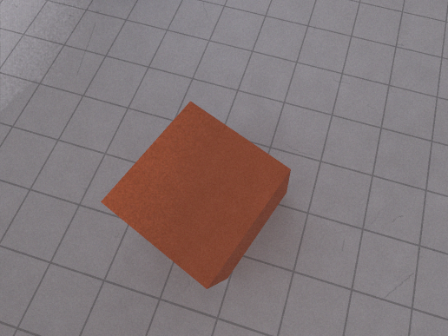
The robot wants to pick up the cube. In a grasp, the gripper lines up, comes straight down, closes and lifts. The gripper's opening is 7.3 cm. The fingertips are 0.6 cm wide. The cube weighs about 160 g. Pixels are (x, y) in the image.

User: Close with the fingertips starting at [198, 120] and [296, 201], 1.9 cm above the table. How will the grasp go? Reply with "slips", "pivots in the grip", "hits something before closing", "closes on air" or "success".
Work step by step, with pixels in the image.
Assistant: Way in: clear.
The fingers overlap it by 3.8 cm from their tips.
Width at the pads: 5.6 cm
Once gripped, the pads press on it head-on.
Weight: about 160 g
Center of mass: [210, 196], 2.8 cm horizontally from the middle of where it's gripped
The pads can hold that.
Answer: success
